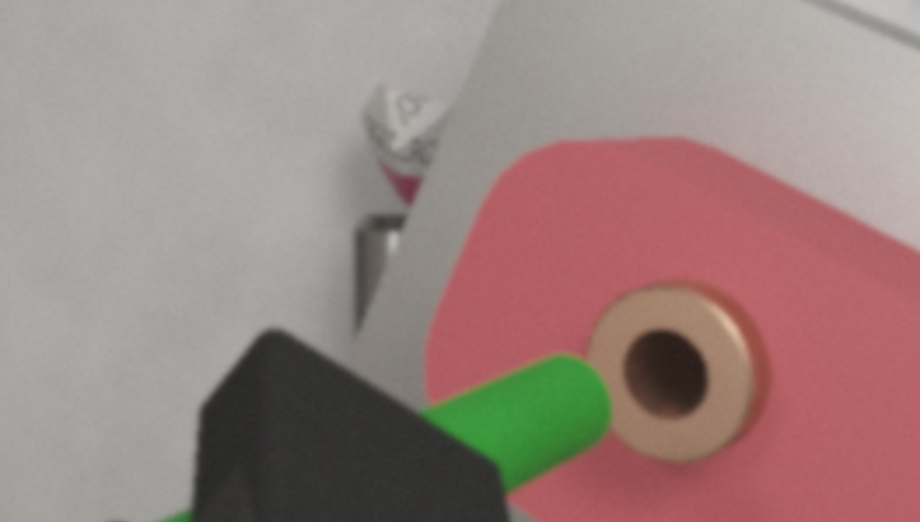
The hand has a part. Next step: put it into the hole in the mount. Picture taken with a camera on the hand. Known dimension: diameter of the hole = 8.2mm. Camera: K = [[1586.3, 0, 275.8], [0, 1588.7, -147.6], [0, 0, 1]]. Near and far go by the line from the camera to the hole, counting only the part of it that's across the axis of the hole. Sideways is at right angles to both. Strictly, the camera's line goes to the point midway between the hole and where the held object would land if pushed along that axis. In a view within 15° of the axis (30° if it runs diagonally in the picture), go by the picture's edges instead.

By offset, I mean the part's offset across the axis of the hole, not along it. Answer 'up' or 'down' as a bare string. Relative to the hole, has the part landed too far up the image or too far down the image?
up

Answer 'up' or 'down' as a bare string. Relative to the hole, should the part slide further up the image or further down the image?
down

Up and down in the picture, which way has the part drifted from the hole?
Up

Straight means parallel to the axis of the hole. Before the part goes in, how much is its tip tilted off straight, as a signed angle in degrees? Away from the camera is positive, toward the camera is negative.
-4°

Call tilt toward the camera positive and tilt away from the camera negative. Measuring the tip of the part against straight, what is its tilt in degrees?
+4°

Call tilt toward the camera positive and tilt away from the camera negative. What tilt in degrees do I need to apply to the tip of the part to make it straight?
-4°
